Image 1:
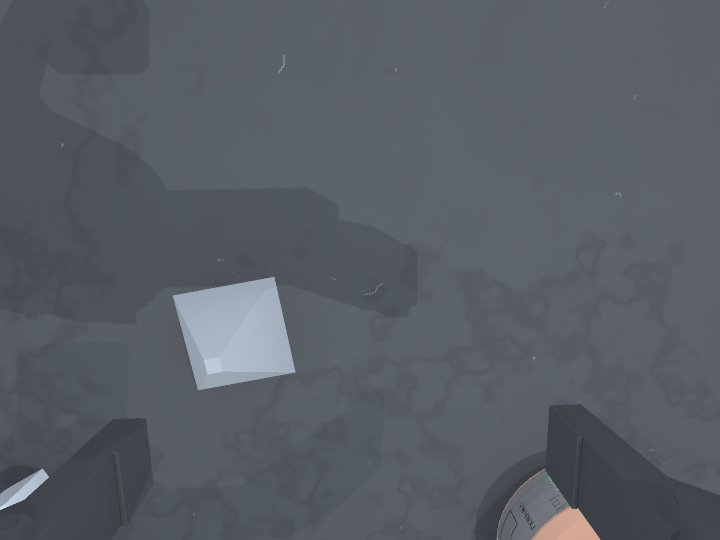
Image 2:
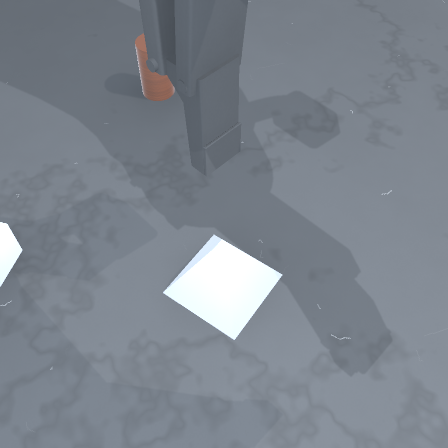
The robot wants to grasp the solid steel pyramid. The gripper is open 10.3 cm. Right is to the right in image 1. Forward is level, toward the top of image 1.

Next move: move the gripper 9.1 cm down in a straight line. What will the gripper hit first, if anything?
The solid steel pyramid
